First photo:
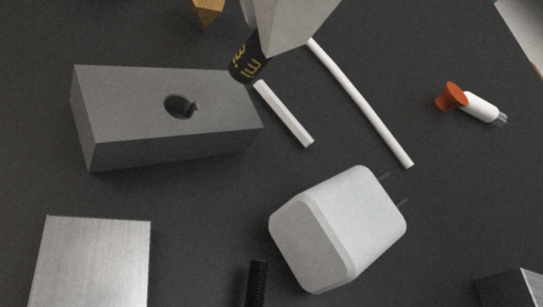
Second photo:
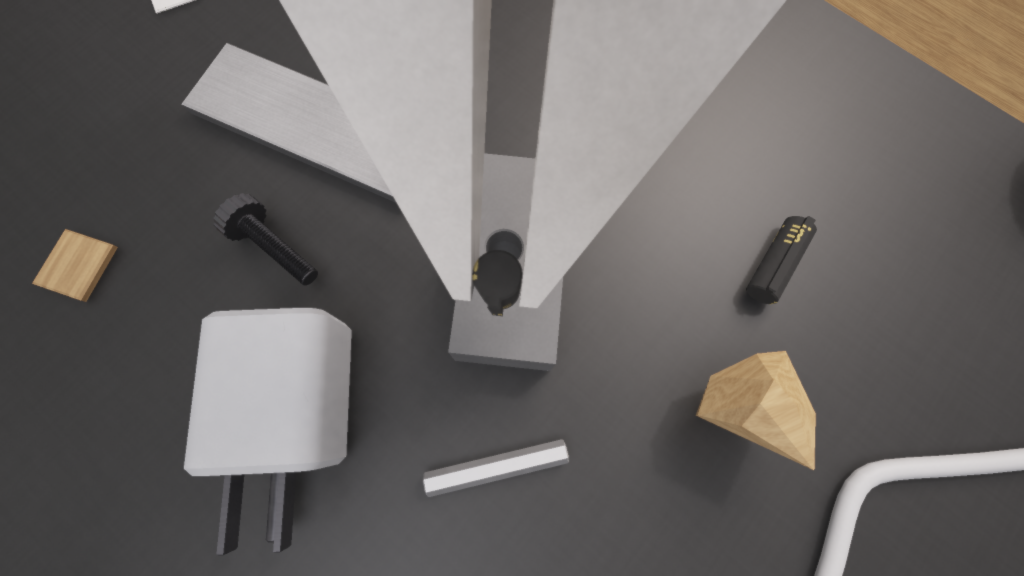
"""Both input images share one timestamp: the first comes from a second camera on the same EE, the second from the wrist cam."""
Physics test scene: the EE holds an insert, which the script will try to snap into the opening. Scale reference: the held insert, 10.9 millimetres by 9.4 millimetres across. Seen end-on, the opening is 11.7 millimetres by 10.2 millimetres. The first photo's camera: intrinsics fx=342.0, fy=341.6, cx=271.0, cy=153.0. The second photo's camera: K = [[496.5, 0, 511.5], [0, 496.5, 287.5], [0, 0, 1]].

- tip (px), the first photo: (238, 74)
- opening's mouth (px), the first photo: (180, 106)
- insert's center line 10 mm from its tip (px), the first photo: (256, 53)
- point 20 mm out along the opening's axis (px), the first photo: (200, 65)
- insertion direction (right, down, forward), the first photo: [-0.49, 0.51, 0.70]
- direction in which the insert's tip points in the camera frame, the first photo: [-0.61, 0.53, 0.59]
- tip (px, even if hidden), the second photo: (500, 290)
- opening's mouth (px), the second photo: (504, 247)
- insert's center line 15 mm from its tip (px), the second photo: (499, 282)
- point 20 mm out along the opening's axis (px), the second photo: (503, 218)
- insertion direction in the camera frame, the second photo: [-0.01, 0.27, 0.96]
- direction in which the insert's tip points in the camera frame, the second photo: [0.00, 0.11, 0.99]
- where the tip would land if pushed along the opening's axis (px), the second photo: (501, 305)
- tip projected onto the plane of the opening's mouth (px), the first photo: (221, 102)
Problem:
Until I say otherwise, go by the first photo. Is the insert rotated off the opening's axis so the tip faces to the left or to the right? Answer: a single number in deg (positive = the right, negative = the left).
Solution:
-7
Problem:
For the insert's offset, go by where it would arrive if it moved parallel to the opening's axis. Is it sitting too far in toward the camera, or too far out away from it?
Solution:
Too far out away from it
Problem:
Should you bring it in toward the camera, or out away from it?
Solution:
In toward the camera
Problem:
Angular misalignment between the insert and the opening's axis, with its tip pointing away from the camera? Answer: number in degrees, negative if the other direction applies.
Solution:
-7
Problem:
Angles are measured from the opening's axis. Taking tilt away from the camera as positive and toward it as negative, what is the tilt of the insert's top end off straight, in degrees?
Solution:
+7°
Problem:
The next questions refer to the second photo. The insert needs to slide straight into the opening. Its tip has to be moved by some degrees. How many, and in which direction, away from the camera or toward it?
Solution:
9 degrees, toward the camera.
